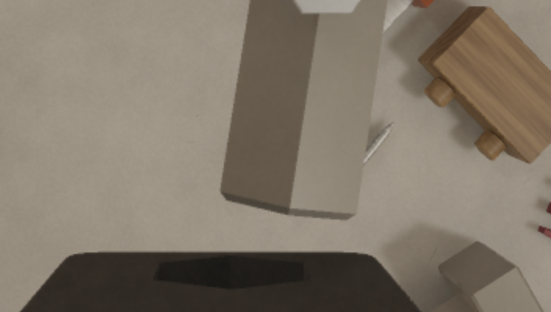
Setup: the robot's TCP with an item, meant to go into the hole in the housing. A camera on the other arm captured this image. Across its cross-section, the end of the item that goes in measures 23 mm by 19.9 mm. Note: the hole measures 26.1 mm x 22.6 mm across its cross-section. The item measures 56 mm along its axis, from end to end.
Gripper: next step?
Tilt the item's rear end 9.1° to the left, pivoting on its tip. Shift the item 0.8 cm to the left. Then slide it straight in.
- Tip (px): (284, 205)
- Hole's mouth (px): (231, 271)
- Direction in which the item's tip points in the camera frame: [-0.16, 0.98, -0.09]
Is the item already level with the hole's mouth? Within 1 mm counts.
No
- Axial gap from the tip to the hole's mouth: 1.0 cm
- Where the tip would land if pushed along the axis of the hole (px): (285, 271)
